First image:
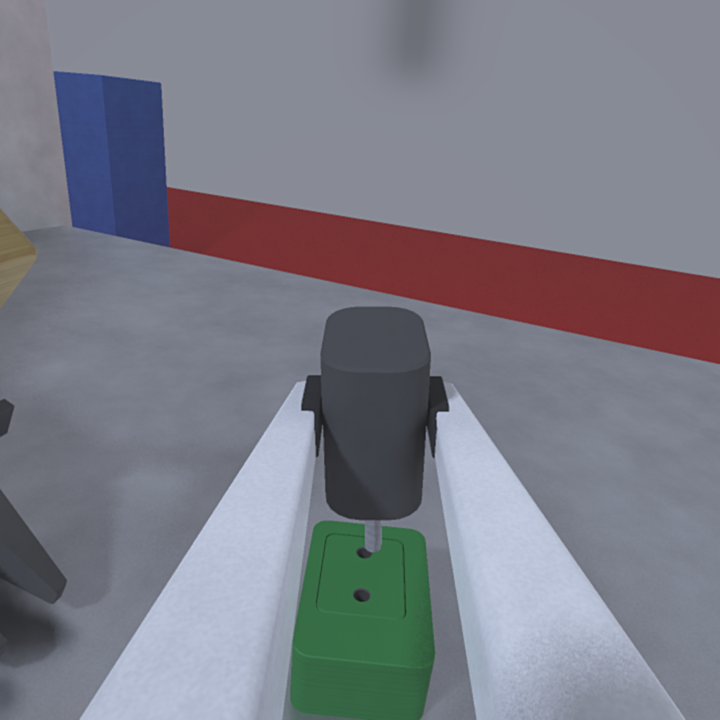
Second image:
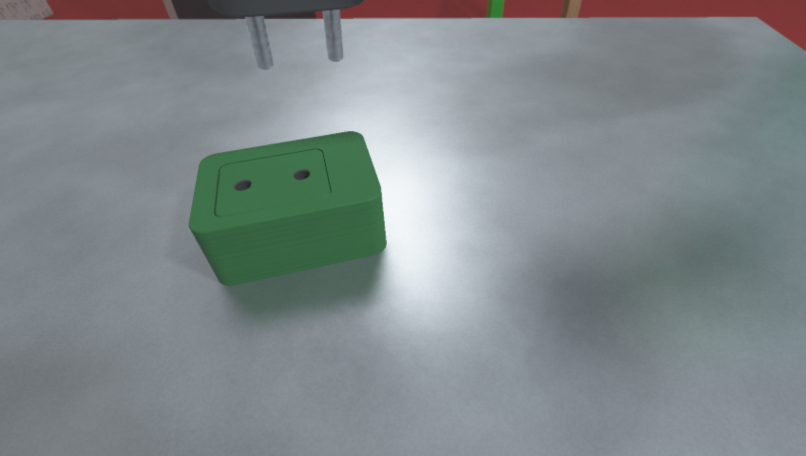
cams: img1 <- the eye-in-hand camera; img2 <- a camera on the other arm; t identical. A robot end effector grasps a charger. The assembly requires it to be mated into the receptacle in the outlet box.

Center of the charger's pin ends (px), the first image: (372, 522)
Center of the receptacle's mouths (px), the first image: (363, 572)
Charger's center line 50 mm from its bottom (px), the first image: (374, 366)
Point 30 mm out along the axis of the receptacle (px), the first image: (371, 501)
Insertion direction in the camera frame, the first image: [-0.09, 0.91, 0.40]
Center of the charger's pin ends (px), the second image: (301, 62)
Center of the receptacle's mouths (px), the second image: (272, 179)
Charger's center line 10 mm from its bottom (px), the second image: (295, 25)
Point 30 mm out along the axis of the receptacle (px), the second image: (244, 93)
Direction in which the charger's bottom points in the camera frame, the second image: [-0.03, 0.67, 0.74]
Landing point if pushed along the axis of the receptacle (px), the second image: (324, 169)
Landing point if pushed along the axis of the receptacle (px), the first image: (361, 614)

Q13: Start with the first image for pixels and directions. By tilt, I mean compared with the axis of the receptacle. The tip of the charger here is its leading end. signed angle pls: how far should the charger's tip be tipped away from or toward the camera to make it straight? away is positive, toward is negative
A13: -3°

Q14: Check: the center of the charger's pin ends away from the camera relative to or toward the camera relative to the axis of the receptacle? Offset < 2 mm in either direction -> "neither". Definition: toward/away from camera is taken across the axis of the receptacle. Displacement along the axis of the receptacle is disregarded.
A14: Toward

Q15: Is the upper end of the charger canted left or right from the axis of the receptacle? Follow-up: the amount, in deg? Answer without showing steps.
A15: Left, 5°

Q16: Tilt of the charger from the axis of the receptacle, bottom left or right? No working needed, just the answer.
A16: Right

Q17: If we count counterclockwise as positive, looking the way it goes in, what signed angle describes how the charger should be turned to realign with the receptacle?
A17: -2°

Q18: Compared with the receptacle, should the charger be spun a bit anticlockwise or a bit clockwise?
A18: clockwise
